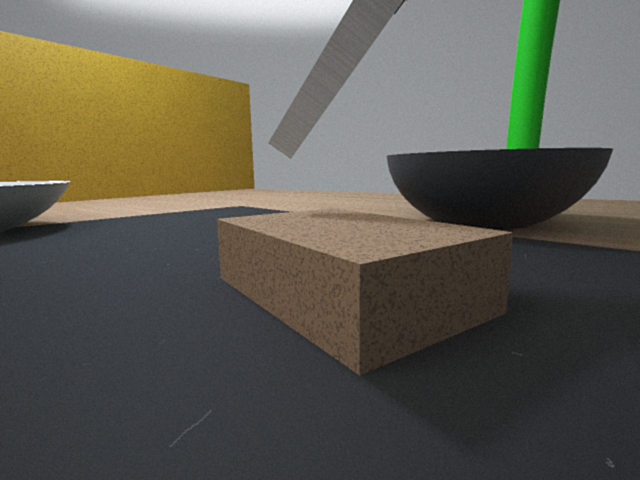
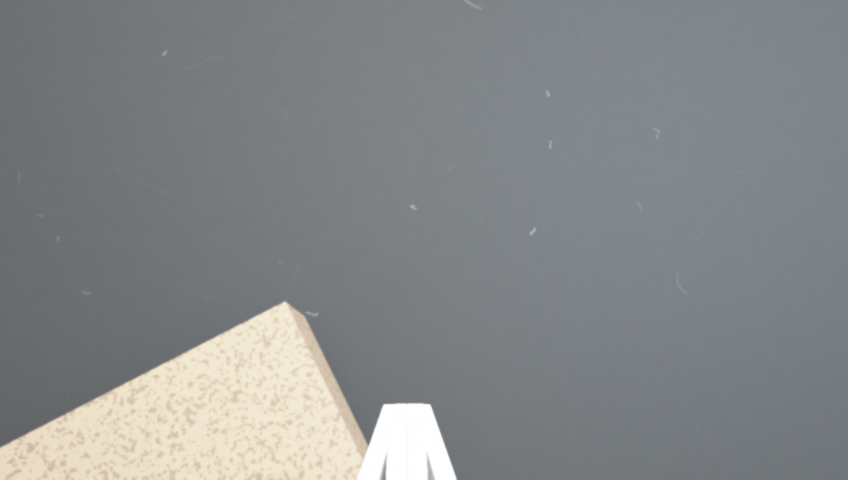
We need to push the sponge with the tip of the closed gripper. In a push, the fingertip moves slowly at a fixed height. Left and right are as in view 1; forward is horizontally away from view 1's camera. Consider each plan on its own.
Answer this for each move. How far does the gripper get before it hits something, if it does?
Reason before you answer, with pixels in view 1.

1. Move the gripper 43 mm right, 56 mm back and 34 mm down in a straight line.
Path of the gripper's tip: (279, 150) to (381, 234)
Height above the table: 57 mm to 23 mm
After 61 mm, a finger hits the sponge at (364, 219).
Answer: About 61 mm

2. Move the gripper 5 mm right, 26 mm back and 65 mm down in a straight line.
Path of the gripper's tip: (279, 150) to (289, 289)
Height above the table: 57 mm to -8 mm
After 28 mm, a finger hits the sponge at (295, 212).
Answer: About 28 mm

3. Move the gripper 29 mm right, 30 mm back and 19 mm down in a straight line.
Path of the gripper's tip: (279, 150) to (340, 191)
Height above the table: 57 mm to 38 mm
Nothing is in the way.
Answer: All the way

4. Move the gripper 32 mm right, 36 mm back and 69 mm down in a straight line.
Path of the gripper's tip: (279, 150) to (348, 303)
Height above the table: 57 mm to -11 mm
After 32 mm, a finger hits the sponge at (315, 212).
Answer: About 32 mm
